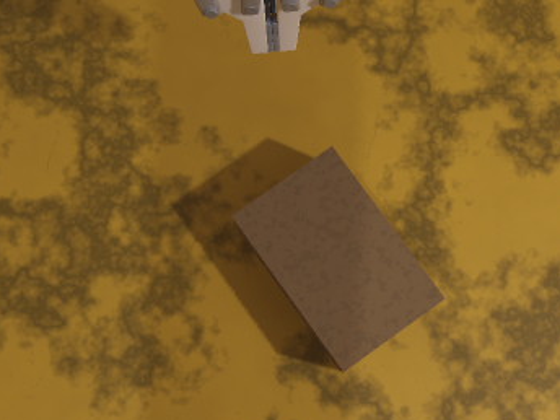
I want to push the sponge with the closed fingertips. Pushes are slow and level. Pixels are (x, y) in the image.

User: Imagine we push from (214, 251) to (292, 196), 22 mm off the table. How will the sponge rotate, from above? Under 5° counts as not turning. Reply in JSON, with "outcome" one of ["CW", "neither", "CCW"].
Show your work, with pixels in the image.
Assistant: In the image, it goes mostly right.
The center of mass is at (335, 261).
The push's line passes above the center of mass.
Pushing right, above the center of mass, turns it clockwise.
Answer: {"outcome": "CW"}
